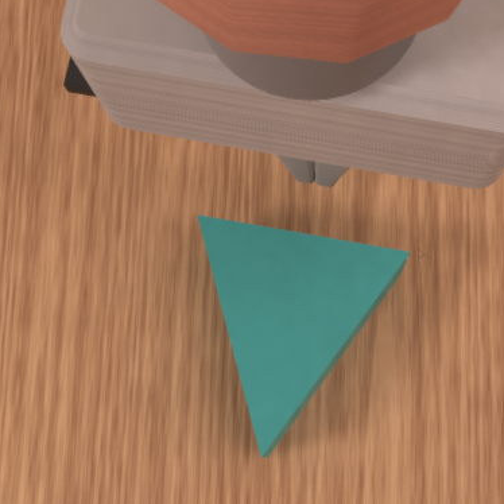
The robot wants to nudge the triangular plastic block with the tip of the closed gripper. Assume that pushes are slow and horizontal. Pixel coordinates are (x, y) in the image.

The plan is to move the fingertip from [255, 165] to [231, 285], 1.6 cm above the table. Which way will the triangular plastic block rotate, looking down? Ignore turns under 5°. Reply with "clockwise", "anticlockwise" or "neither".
anticlockwise
